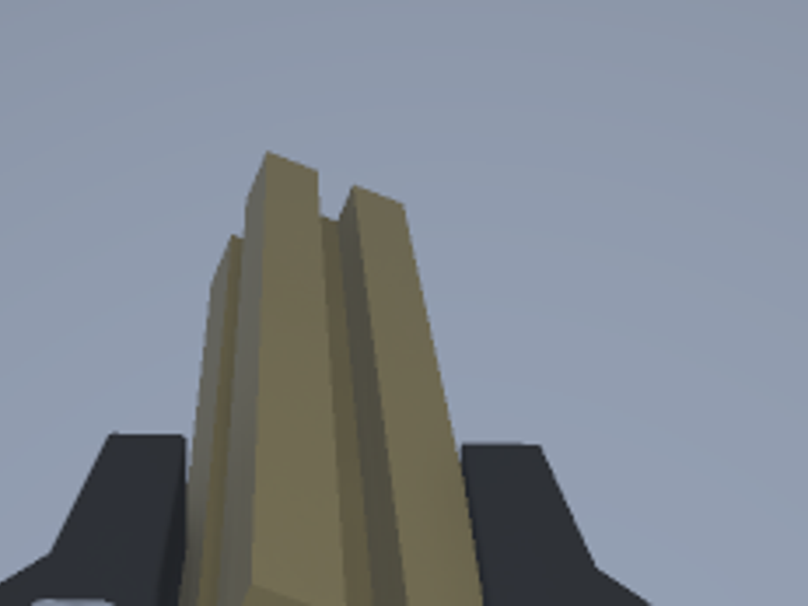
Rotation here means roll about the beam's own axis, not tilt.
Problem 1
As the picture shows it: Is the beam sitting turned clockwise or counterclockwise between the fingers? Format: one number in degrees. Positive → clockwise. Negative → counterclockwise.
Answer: 22
